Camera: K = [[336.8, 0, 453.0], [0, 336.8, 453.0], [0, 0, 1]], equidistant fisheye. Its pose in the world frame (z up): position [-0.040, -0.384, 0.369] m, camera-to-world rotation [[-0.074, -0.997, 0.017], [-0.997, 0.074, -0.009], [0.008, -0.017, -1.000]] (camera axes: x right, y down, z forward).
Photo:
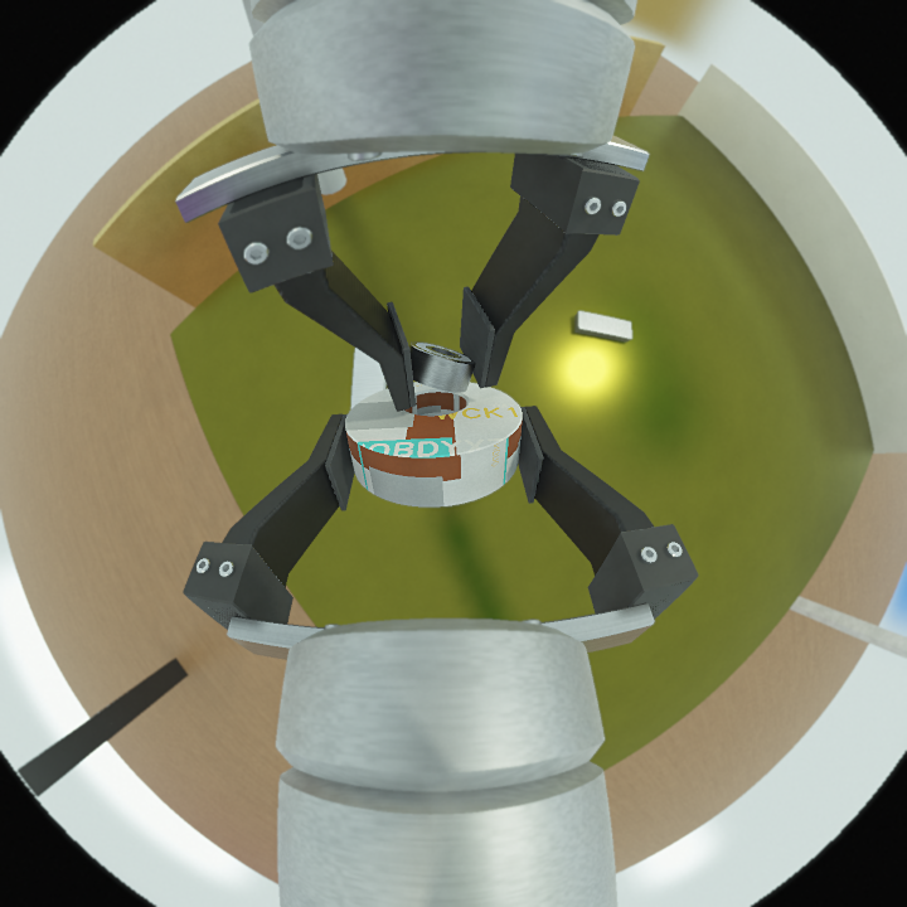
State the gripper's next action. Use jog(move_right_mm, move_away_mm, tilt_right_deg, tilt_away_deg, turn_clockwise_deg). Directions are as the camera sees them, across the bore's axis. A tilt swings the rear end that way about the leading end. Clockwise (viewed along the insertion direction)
jog(-0.4, 5.8, -19, -4, 0)
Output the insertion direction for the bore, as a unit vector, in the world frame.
[-0.84, 0.04, -0.54]
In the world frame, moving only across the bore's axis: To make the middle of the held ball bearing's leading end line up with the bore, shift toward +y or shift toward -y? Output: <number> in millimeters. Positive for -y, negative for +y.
-0.5
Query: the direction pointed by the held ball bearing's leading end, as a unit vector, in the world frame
[-0.82, 0.36, -0.44]
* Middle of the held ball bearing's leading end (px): x=434, y=379
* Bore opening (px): x=434, y=401
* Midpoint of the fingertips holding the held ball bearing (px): x=439, y=374
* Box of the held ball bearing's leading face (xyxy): [402, 367, 466, 392]
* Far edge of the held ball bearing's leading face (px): x=433, y=371
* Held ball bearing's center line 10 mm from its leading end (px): x=443, y=352
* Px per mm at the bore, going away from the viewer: 1.0
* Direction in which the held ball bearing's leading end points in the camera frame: [-0.30, 0.86, 0.42]
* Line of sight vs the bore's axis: 67 degrees
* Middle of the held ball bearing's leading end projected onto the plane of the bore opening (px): x=436, y=407
